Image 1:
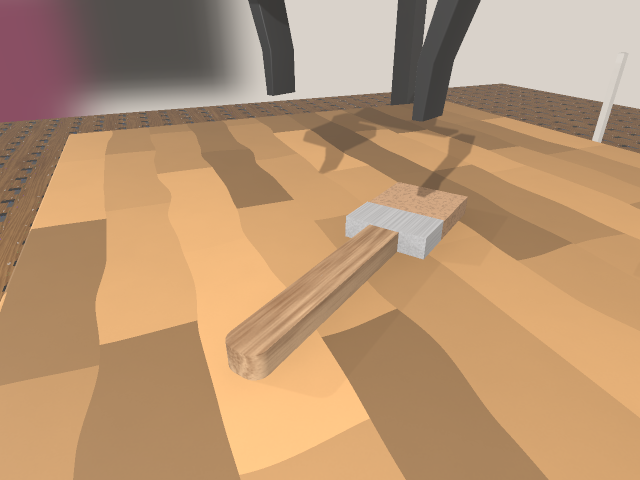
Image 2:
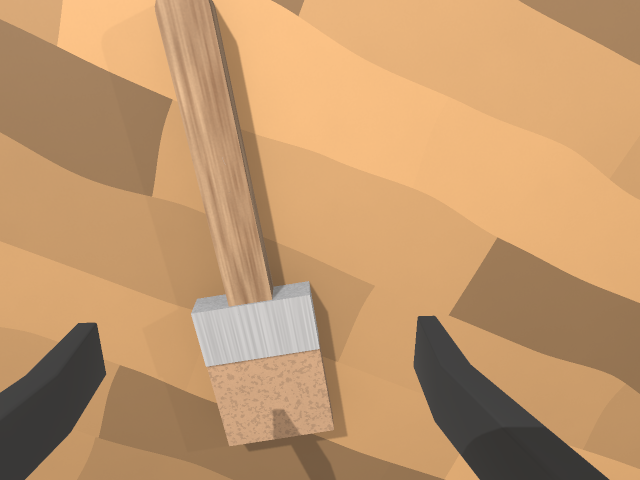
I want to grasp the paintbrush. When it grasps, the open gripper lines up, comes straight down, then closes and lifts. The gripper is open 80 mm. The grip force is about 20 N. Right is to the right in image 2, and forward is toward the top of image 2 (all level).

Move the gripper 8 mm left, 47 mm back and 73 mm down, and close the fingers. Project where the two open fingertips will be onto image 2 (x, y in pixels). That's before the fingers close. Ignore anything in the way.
(165, 347) and (351, 343)

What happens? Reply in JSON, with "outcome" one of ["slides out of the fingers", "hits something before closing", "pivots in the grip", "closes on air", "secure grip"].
{"outcome": "secure grip"}

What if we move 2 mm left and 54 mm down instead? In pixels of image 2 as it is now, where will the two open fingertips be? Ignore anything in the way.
(153, 264) and (376, 261)

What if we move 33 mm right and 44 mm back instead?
(241, 477) and (514, 467)

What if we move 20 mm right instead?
(183, 347) and (492, 340)

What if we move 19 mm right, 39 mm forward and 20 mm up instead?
(130, 231) and (550, 226)
